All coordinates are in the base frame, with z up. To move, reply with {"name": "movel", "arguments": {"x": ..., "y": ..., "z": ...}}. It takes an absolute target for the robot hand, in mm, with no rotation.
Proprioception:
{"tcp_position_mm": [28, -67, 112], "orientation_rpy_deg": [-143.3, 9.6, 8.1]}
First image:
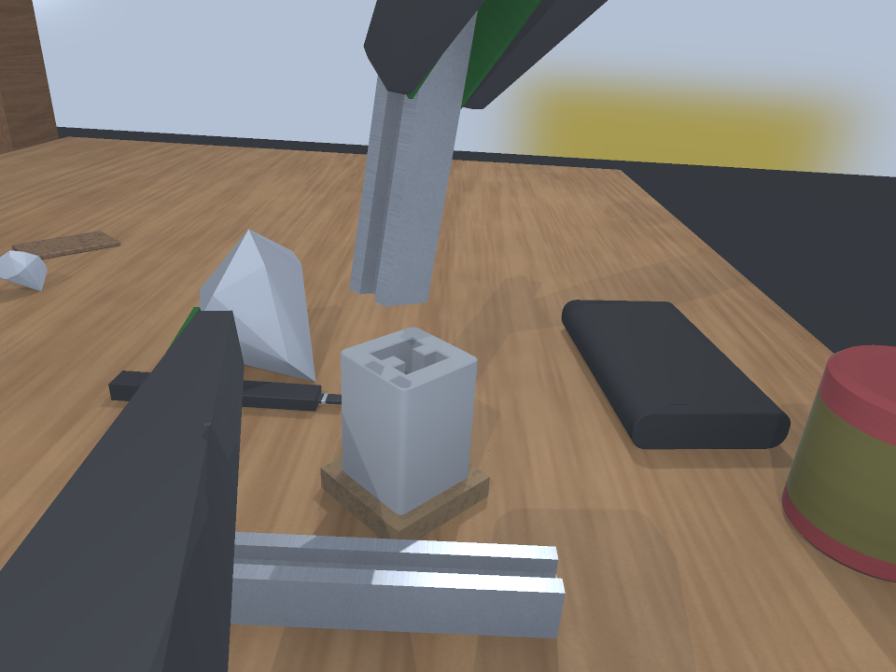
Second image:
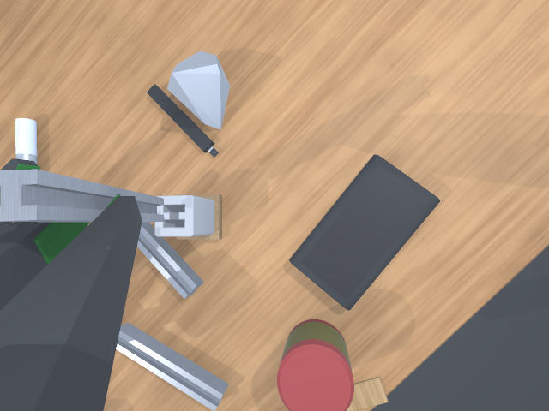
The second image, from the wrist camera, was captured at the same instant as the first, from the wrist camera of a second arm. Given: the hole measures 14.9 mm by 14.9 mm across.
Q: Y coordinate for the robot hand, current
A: -67 mm
